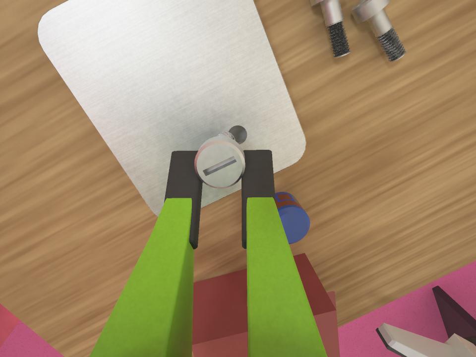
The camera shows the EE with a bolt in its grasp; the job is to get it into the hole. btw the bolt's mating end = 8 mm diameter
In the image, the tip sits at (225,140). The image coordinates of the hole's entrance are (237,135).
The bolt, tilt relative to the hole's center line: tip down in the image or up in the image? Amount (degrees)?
0°

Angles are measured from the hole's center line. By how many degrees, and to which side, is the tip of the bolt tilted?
7° to the right

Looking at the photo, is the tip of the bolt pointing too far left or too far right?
It's pointing too far right.

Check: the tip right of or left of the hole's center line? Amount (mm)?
6.2 mm left

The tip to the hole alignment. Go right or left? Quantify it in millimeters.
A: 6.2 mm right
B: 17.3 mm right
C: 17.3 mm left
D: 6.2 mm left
A
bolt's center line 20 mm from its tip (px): (222,155)
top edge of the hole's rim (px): (237,125)
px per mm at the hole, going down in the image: 2.2
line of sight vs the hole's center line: 14°
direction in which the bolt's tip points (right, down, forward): [0.01, -0.35, 0.94]

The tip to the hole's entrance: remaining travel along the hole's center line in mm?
Can't tell exactly from nearly end-on: probably 8 to 21 mm. A look from the side would help.
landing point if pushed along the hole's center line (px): (223,134)
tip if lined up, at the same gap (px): (240,141)
